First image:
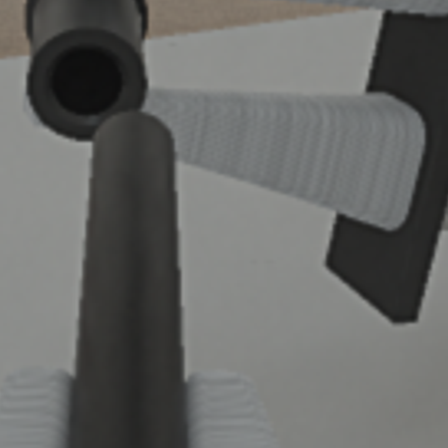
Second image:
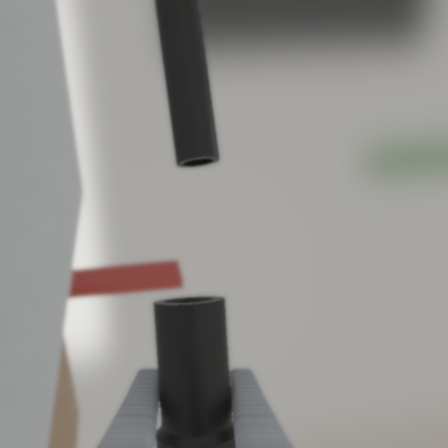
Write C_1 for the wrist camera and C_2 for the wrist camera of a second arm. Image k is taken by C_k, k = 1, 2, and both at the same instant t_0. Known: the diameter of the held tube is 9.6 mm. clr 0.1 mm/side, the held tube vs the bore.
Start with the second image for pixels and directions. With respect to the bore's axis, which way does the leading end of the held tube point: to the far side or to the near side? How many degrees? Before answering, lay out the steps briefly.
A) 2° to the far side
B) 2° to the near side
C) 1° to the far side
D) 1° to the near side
If it were straight, the held tube would be seen about 100° from end-on
It's seen about 102° from end-on
Its tail end leans 102 - 100 = 2° to the far side, so its leading end points to the near side
=> B
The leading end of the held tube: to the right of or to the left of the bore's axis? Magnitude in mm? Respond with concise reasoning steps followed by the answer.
Leading end at [198, 162], bore at [189, 300]
Gap along the axis ≈ 30.2 mm
Pushed straight in, it lands at [206, 301]
Its miss has a component of 17.3 px right
Scale that way ≈ 4.45 px/mm
Offset = 17.3 / 4.45 = 3.9 mm
=> right, 3.9 mm
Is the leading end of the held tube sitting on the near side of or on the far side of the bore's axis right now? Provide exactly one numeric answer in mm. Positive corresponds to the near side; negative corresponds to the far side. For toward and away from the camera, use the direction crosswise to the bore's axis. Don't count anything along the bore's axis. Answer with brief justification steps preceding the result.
The second image: leading end at [198, 162], bore at [189, 300]
The first image: leading end at [133, 148], bore at [87, 85]
Let g be the gap along the axis, d the offset away from the second image's camera, and s the offset to the right in the second image
s ≈ 3.9 mm
In the second image it looks 29.5 mm out along the axis: 0.99 g + 0.11 d = 29.5
In the first image it looks 5.3 mm across the axis (right is positive): -0.99 d + 0.17 s = 5.3
Solving: g = 30.3 mm, d = -4.7 mm
=> 4.7
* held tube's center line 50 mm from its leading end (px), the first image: [128, 414]
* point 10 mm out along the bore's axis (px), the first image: [87, 111]
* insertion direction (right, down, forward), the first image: [-0.03, -0.36, 0.93]
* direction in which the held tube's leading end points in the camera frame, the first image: [0.01, -0.42, 0.91]
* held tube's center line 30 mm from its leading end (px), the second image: [179, 23]
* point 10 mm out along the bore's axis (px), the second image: [186, 256]
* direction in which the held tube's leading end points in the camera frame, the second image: [0.13, 0.99, 0.02]
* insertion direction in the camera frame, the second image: [0.06, 1.00, 0.06]
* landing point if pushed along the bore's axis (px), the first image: [126, 64]
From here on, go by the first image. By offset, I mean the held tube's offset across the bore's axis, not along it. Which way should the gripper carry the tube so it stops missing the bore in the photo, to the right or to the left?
It should carry it to the left.
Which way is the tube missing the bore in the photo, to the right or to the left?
It's missing it to the right.
